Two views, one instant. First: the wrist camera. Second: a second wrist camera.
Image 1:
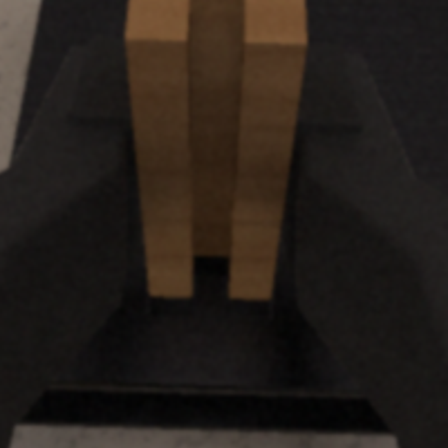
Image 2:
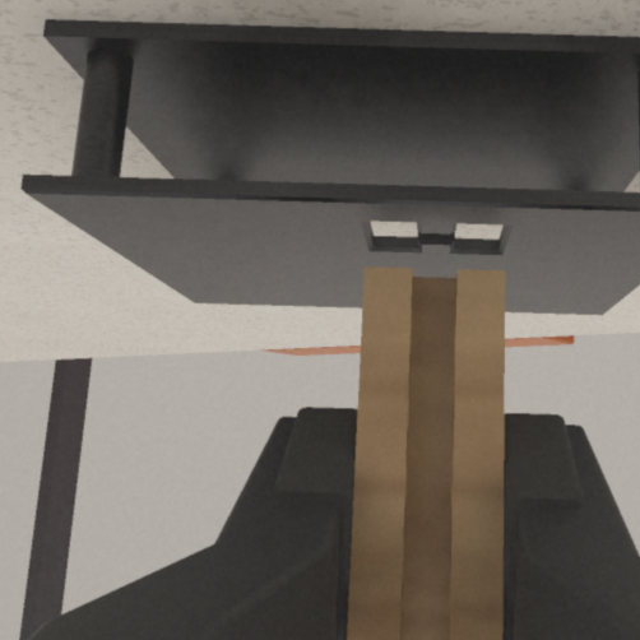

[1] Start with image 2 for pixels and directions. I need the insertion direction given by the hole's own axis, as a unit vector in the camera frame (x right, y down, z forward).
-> [0.03, -0.96, 0.27]
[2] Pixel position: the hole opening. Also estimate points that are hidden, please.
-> (436, 239)
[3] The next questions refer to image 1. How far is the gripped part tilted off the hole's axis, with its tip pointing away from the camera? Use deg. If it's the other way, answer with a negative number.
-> +0.2
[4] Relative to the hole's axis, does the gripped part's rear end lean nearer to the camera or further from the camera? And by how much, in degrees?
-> nearer, 0.2 degrees
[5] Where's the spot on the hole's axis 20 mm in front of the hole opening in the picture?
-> (212, 185)
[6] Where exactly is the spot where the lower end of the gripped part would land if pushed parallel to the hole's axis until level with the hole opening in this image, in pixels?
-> (211, 251)
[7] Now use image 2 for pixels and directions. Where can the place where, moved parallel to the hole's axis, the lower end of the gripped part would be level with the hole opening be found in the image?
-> (435, 239)
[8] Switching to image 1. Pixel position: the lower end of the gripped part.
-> (211, 236)
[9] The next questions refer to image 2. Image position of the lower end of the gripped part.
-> (434, 281)
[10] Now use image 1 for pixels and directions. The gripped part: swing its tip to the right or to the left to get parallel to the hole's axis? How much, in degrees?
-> left, 0.1 degrees
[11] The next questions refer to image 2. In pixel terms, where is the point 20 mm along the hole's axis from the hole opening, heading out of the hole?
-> (431, 413)
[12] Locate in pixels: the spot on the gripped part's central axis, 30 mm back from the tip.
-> (427, 555)
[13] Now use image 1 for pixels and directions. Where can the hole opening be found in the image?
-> (210, 251)
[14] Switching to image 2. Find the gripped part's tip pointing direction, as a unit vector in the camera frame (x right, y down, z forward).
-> [0.03, -0.96, 0.27]
